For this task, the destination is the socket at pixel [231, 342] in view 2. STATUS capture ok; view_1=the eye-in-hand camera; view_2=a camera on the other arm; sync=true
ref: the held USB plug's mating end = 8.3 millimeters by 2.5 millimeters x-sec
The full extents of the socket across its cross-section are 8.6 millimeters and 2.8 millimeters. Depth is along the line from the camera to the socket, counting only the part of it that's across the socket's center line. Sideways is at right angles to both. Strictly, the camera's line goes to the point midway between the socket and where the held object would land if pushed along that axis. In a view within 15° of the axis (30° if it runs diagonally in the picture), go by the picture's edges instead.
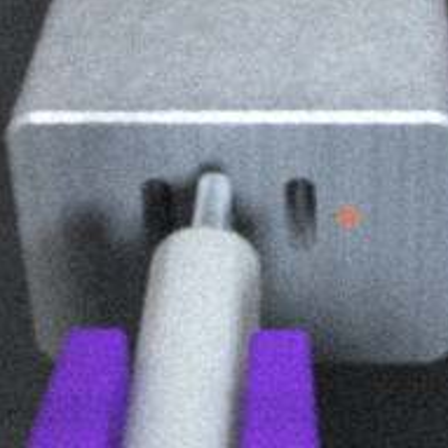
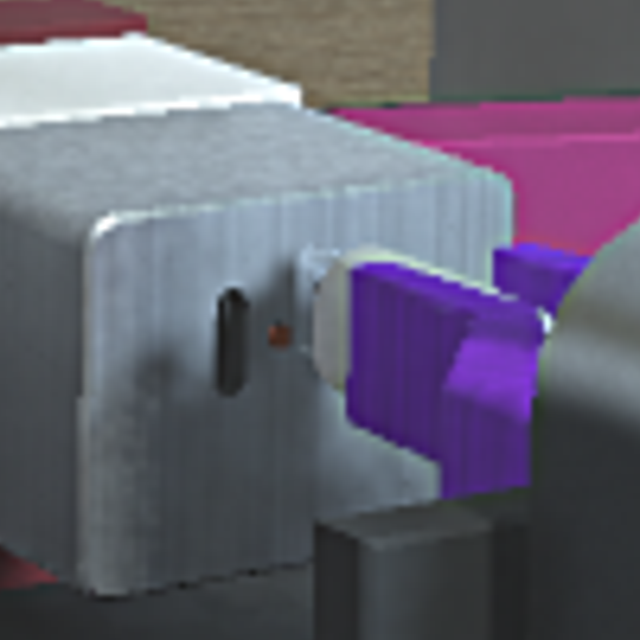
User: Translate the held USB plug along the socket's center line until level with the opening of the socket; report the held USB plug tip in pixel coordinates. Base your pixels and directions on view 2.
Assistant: (292, 292)
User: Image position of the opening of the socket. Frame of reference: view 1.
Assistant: (158, 215)
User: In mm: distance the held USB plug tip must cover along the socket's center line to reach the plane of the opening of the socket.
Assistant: 2 mm
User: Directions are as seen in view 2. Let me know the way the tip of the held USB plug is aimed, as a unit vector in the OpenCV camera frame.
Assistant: [-0.61, -0.13, 0.78]
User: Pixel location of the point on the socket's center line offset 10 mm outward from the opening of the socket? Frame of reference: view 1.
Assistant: (142, 311)
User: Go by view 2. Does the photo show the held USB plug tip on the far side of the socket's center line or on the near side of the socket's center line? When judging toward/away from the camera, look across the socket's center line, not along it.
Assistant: far side
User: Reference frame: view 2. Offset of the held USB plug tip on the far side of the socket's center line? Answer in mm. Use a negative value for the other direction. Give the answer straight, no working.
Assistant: 3
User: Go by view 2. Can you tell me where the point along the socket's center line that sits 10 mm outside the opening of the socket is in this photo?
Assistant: (300, 372)
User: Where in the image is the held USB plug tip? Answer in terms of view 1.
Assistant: (215, 208)
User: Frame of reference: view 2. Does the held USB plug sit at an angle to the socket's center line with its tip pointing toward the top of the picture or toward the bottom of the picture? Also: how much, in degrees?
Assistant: 0°
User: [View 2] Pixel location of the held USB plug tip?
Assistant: (309, 299)
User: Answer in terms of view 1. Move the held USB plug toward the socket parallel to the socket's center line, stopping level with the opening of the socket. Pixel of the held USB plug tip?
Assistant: (218, 186)
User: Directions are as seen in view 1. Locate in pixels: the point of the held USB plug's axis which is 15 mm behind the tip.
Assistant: (197, 364)
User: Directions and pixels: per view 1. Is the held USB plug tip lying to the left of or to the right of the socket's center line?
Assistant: right
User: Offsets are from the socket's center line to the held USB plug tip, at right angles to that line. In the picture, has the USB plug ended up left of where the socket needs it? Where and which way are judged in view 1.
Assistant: No
